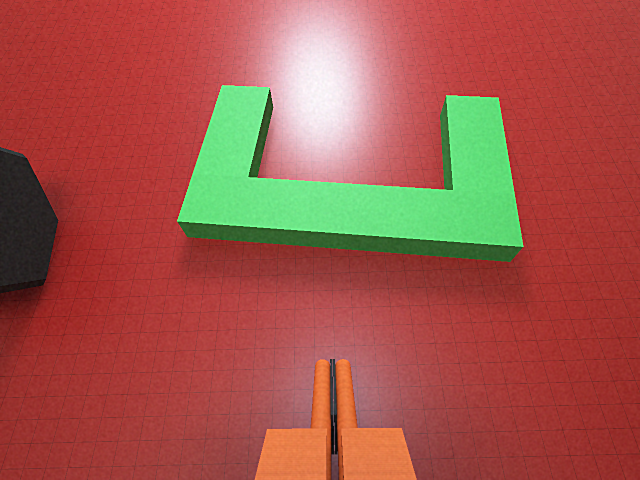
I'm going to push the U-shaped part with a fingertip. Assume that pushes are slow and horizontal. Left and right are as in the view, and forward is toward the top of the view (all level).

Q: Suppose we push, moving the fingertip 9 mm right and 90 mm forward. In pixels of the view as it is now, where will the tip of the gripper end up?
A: [346, 191]

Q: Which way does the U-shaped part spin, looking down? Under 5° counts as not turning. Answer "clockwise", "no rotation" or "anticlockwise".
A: no rotation
